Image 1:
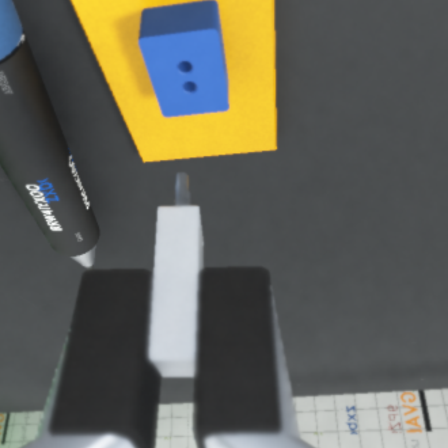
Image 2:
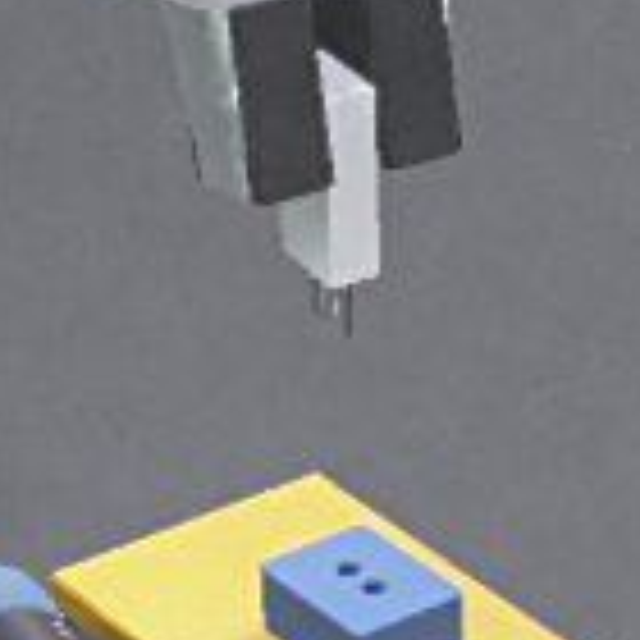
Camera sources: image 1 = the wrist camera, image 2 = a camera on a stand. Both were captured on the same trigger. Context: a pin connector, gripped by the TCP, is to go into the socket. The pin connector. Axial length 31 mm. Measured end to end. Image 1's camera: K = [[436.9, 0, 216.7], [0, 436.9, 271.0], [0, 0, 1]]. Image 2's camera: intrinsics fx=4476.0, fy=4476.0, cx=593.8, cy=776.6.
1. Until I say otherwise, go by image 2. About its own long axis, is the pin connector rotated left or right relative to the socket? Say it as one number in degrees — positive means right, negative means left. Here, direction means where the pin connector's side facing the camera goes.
-6
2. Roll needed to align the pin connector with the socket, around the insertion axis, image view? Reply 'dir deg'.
ccw 6
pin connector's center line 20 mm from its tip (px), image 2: [327, 162]
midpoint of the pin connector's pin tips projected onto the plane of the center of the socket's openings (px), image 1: [187, 57]
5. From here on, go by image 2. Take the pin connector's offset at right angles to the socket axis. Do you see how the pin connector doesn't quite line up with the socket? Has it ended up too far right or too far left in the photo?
It's ended up too far left.
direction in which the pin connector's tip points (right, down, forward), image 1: [-0.01, -0.91, 0.41]
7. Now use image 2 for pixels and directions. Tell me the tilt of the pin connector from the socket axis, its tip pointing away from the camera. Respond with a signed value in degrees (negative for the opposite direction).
0
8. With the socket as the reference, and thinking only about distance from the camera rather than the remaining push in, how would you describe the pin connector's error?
Further from the camera than the target
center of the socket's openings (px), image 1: [187, 78]
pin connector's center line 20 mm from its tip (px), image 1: [180, 296]
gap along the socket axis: 30.6 mm
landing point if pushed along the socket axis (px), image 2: [343, 557]
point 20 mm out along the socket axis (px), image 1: [184, 154]
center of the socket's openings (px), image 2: [360, 577]
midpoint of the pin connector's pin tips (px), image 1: [183, 185]
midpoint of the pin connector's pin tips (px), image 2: [333, 323]
